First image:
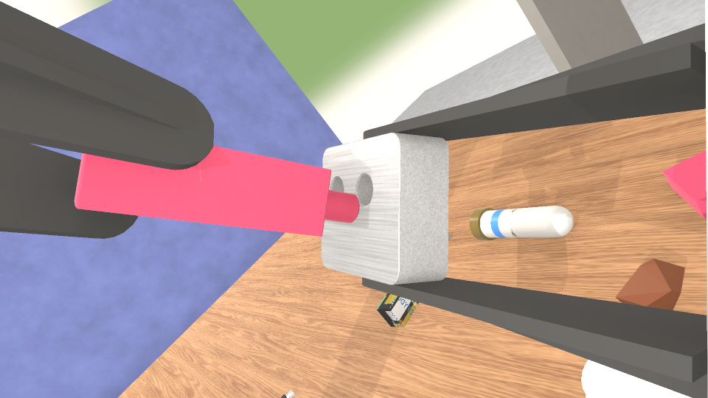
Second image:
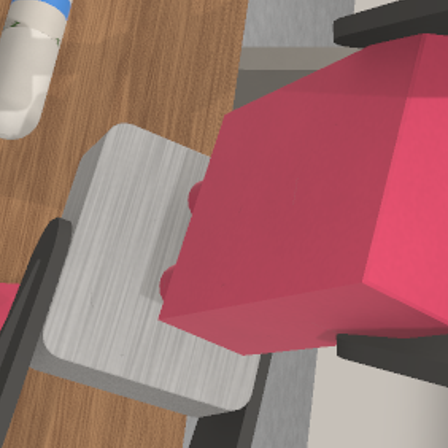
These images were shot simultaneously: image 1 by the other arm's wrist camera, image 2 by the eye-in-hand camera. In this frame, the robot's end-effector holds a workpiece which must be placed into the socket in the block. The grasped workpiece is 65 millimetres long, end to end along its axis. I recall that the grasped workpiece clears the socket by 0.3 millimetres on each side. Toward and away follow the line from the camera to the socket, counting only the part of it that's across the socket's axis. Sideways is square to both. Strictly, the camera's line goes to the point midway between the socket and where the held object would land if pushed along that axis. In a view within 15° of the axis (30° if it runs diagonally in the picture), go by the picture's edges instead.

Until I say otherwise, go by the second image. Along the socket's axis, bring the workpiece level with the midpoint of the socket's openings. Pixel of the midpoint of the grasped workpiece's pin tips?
[184, 249]

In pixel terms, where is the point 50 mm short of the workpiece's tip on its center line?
[369, 193]

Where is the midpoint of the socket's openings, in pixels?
[209, 257]

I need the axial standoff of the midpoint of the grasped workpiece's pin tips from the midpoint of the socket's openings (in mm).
4.0 mm

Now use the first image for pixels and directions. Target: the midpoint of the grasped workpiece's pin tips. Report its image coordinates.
[338, 207]

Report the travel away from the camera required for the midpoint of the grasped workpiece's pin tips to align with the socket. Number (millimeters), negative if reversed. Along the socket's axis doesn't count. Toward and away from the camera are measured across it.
+0.4

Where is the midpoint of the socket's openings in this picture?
[349, 190]

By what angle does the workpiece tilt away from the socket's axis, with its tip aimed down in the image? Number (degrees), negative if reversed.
+7

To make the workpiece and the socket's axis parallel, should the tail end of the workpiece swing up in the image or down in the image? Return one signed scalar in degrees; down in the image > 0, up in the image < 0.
+7

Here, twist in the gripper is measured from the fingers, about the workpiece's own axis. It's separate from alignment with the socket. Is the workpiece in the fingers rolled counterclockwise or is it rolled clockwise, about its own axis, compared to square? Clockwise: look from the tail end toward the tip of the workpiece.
clockwise

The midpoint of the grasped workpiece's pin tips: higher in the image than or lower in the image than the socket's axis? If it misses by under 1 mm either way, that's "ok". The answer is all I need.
lower

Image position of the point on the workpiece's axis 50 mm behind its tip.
[155, 179]

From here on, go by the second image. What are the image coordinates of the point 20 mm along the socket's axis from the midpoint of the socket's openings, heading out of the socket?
[257, 232]

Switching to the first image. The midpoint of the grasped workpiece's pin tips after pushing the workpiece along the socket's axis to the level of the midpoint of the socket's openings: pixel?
[349, 207]

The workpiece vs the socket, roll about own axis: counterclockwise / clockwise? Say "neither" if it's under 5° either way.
neither

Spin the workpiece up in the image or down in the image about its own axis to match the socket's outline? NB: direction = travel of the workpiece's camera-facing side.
up

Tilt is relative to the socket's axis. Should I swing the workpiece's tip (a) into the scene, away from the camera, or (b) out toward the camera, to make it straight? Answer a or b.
b

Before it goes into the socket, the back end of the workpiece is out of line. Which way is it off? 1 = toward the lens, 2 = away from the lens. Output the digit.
1

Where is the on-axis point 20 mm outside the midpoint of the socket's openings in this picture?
[286, 189]

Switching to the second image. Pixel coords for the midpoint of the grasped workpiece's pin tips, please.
[192, 244]

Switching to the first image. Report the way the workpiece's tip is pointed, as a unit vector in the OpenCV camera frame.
[0.84, 0.14, 0.52]
